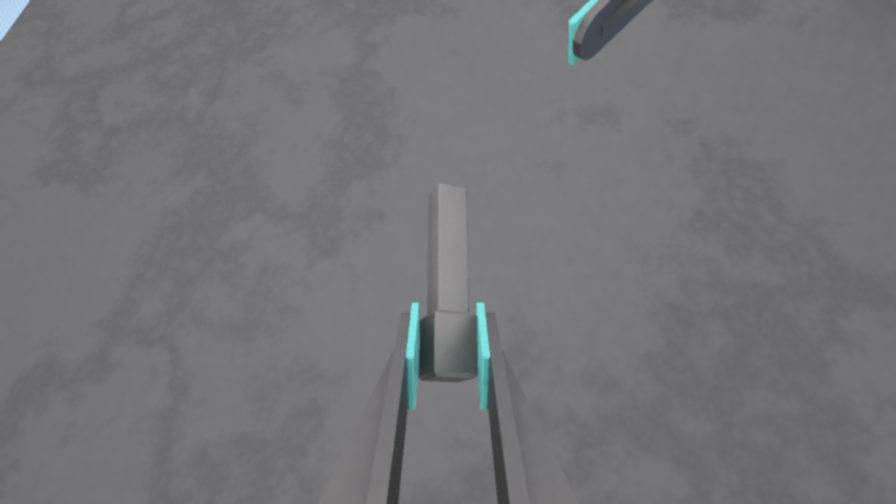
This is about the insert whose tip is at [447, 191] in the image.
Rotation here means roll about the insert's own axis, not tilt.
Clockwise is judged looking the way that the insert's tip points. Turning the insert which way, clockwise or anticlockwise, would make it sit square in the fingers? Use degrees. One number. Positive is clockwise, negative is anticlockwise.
-23
